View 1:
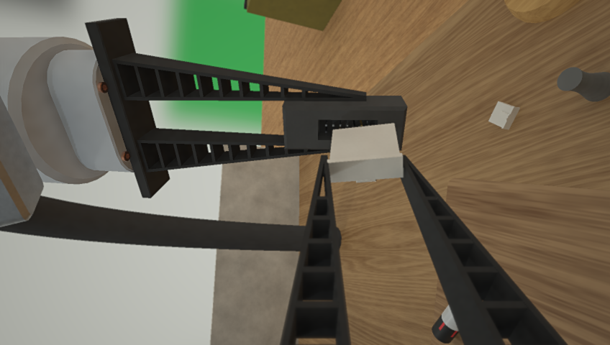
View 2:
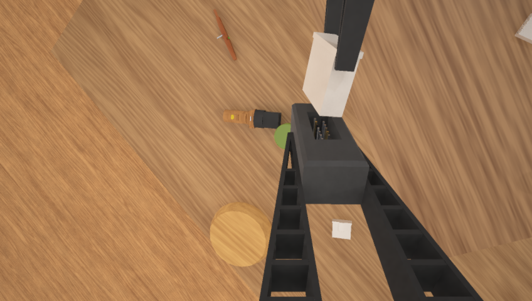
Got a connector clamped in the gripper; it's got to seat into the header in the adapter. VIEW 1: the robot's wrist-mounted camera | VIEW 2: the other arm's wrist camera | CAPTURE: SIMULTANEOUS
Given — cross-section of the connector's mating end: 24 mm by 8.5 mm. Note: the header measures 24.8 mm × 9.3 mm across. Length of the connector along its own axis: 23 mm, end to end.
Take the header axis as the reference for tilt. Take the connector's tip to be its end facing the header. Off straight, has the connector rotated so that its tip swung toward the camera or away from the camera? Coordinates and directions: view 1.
Toward the camera

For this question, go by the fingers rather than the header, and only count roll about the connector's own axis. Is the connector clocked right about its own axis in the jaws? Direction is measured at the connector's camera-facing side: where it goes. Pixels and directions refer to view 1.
No

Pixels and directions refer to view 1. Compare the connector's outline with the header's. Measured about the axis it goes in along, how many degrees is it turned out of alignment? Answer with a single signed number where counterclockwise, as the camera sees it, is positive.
+9 degrees

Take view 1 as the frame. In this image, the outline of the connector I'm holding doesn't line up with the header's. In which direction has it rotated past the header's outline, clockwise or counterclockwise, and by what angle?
Counterclockwise, 9°.

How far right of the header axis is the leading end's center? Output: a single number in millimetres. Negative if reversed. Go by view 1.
6.4
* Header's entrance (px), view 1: [347, 130]
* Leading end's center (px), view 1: [363, 135]
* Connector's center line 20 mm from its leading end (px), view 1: [364, 164]
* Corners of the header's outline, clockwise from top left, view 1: [318, 119], [378, 120], [376, 140], [318, 140]
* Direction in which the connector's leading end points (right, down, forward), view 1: [0.12, -0.61, 0.78]
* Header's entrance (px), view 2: [322, 124]
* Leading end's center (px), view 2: [320, 102]
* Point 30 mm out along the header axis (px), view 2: [331, 41]
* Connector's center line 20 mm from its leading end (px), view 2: [333, 50]
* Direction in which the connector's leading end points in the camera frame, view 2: [-0.14, 0.83, 0.54]
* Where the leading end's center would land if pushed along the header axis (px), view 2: [318, 117]
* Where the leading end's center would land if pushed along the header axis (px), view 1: [362, 129]

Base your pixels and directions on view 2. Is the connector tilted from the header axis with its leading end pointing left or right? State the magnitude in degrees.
Left, 8°

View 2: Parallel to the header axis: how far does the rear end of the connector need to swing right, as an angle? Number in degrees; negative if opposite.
-8
